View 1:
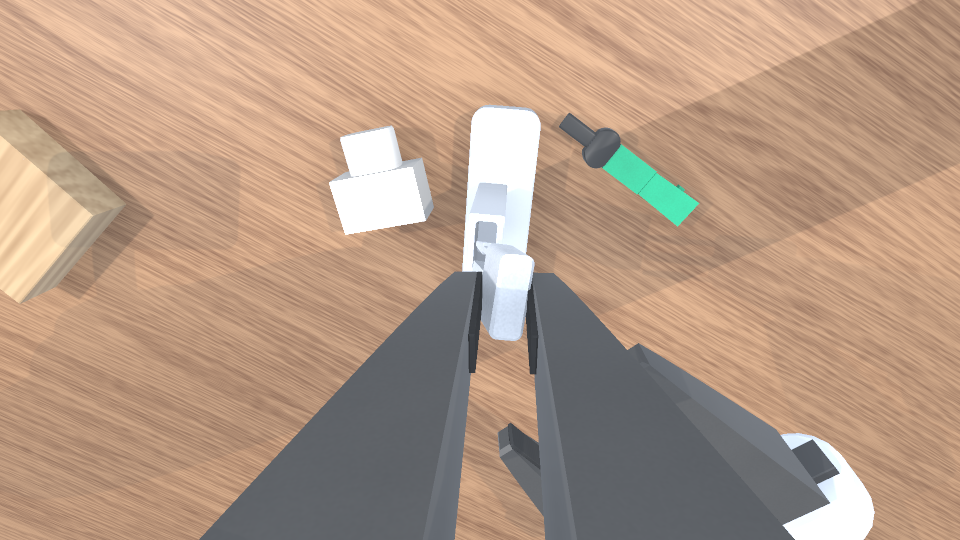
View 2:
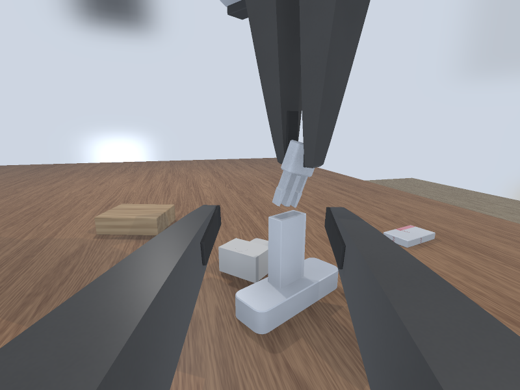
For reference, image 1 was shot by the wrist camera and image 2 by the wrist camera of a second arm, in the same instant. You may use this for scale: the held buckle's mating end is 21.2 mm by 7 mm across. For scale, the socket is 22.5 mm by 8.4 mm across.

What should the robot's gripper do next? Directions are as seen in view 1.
Tilt the held buckle's tail end 12.6 degrees left and 13.5 degrees away from the camera, pivoting on its leading end. Turn it 5.4 degrees counterclockwise, as seen from its tail end. Move the held buckle 3.8 mm toward the camera. Then slide it straight in.
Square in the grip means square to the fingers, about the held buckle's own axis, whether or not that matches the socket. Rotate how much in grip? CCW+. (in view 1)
+8.5°
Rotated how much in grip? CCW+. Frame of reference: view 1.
-8.5°
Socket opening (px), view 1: [484, 249]
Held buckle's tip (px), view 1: [481, 266]
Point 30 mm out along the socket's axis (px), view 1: [479, 281]
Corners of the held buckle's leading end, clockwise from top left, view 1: [476, 240], [494, 242], [487, 291], [469, 290]
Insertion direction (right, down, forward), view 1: [0.07, -0.37, 0.92]
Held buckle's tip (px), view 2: [284, 204]
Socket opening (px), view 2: [287, 215]
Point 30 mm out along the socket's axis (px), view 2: [288, 175]
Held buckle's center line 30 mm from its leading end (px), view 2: [298, 166]
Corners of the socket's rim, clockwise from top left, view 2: [273, 216], [293, 210], [301, 213], [281, 219]
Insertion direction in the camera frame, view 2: [0.00, 0.97, 0.24]
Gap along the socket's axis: 8.5 mm
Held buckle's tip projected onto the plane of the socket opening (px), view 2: [284, 215]
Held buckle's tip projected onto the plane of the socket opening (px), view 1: [483, 258]
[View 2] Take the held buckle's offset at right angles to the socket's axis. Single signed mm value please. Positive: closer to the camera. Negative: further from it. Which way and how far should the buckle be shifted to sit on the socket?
-2.7
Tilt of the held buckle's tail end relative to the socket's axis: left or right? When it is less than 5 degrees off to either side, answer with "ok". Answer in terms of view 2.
Right
